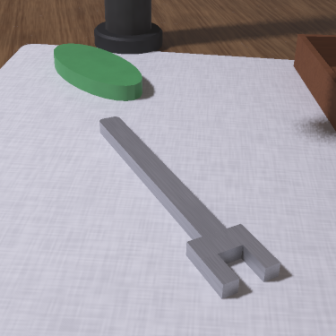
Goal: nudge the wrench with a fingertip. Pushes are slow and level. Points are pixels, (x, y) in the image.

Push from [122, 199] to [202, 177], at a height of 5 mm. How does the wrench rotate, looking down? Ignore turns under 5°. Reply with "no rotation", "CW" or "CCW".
CW
